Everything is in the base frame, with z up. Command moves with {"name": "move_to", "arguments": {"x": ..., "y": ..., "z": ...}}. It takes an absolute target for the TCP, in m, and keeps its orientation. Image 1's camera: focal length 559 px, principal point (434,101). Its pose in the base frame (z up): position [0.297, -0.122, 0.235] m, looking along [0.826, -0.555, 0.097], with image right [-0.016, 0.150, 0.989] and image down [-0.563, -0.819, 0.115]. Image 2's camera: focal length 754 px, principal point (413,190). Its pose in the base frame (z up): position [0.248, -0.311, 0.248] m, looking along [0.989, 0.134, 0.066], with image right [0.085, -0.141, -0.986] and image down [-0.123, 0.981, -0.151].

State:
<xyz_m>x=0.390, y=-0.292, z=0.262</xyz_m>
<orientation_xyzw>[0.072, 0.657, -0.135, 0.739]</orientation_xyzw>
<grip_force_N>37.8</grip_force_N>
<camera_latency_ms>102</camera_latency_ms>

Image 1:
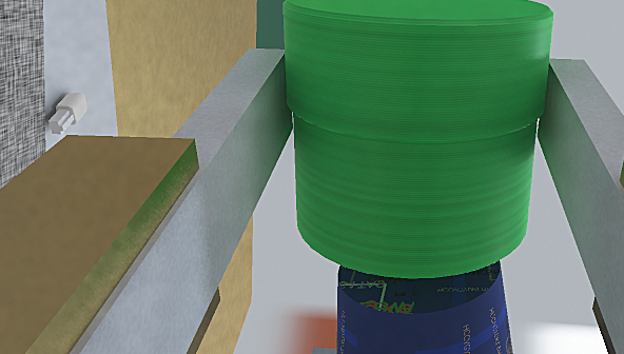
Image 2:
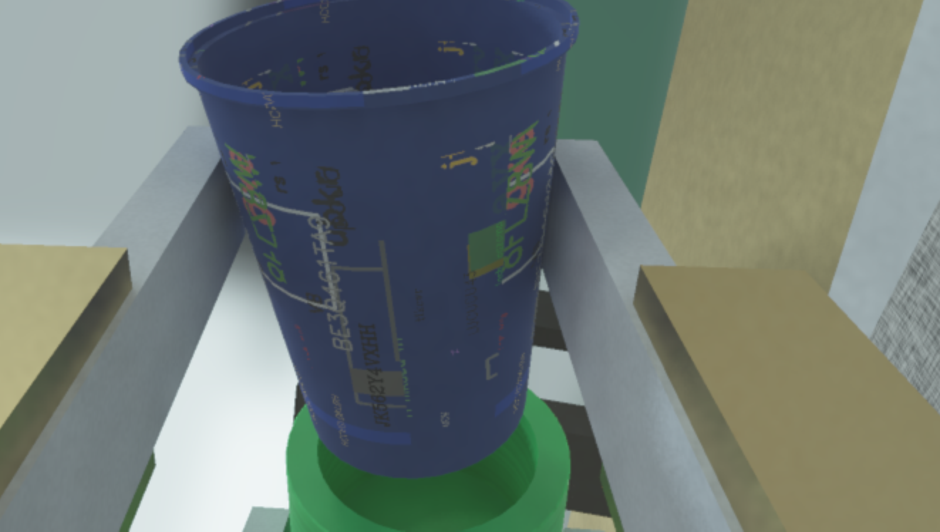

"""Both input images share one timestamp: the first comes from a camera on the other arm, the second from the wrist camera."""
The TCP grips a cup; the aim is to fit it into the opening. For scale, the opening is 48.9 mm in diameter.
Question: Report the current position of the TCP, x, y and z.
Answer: x=0.390, y=-0.292, z=0.262
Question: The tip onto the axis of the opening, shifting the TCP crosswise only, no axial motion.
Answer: {"name": "move_to", "arguments": {"x": 0.392, "y": -0.293, "z": 0.260}}
